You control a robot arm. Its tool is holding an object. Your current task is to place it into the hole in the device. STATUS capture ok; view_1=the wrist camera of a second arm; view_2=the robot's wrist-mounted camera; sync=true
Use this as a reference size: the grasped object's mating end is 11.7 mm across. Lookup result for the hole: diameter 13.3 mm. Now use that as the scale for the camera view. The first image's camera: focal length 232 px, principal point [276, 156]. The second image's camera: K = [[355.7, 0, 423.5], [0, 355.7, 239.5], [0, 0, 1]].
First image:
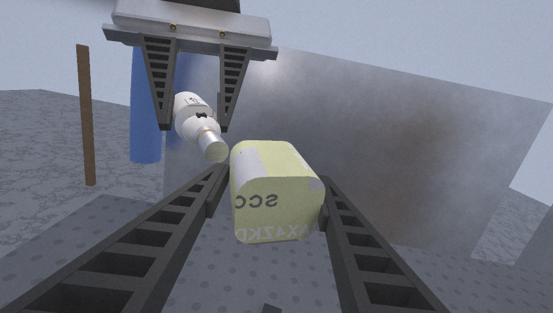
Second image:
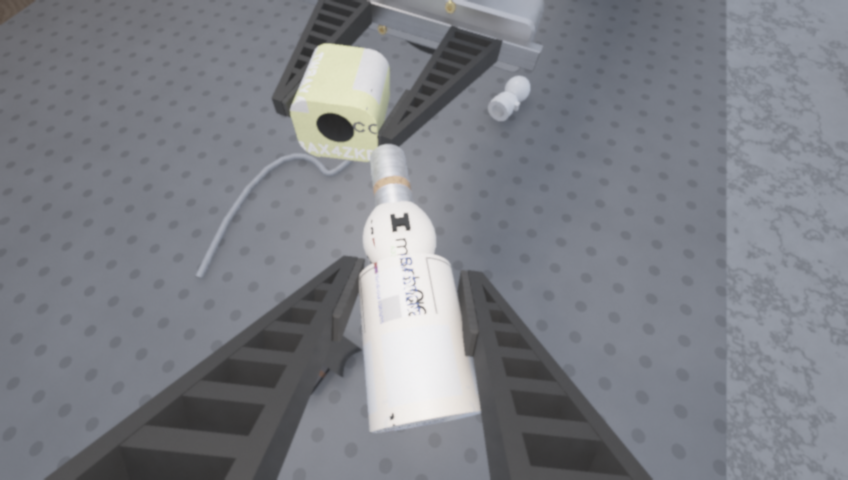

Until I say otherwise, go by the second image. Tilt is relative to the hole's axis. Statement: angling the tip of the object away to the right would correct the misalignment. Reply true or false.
true
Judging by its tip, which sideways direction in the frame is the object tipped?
Left
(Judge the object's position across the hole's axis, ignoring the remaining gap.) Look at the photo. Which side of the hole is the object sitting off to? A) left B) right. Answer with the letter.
B
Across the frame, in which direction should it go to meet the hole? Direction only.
left
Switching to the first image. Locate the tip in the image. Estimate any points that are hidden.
[217, 152]
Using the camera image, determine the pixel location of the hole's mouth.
[263, 162]
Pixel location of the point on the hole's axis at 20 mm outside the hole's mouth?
[255, 145]
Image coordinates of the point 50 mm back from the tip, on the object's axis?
[195, 121]
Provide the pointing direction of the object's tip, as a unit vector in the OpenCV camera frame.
[0.47, 0.41, -0.78]
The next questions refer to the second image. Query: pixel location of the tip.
[387, 156]
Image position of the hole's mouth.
[335, 128]
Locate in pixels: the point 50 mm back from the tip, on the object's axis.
[408, 295]
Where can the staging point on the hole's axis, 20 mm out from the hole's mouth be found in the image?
[321, 171]
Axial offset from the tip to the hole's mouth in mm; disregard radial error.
10 mm
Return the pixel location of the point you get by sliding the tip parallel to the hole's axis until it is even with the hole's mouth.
[391, 135]
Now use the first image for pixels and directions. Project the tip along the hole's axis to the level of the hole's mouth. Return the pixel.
[217, 162]
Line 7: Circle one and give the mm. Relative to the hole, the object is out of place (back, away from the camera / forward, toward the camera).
Forward, toward the camera, 5 mm
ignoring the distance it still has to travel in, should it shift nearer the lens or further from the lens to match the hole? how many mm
further from the lens, 5 mm
